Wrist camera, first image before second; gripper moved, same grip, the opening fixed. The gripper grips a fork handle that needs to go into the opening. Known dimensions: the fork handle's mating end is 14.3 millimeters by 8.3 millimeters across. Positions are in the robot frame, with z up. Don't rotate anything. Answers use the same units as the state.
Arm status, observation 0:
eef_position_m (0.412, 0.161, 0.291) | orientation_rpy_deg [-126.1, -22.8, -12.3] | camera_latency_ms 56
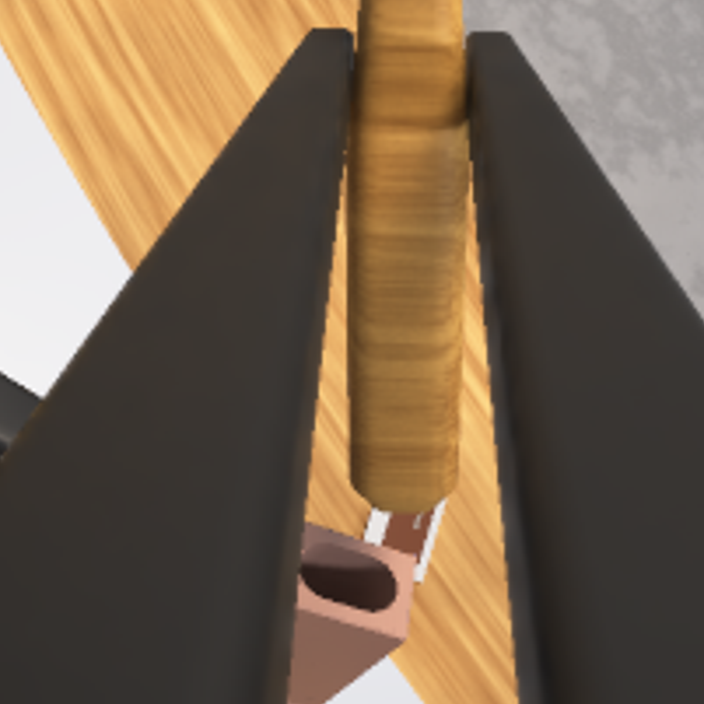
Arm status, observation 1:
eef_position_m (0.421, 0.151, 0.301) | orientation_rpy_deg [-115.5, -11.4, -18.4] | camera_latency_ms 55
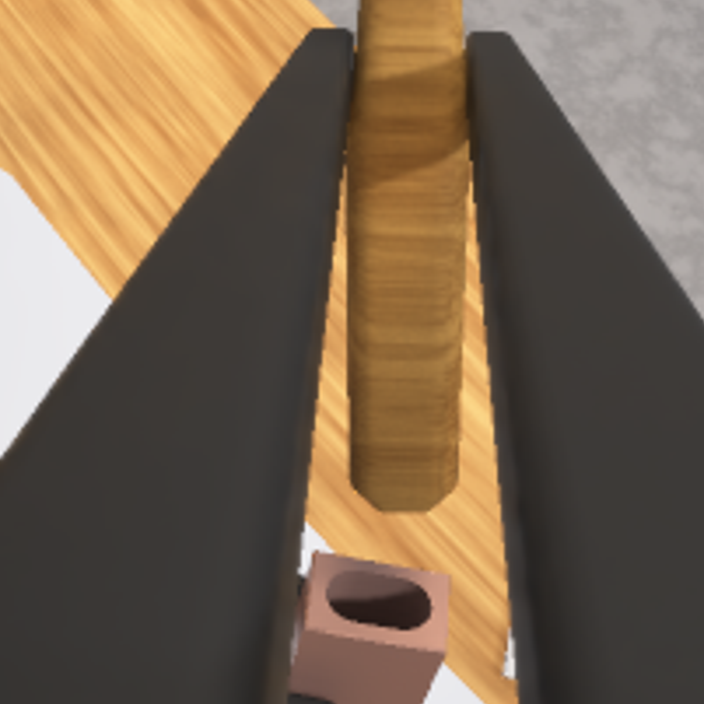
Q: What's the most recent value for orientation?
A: [-115.5, -11.4, -18.4]
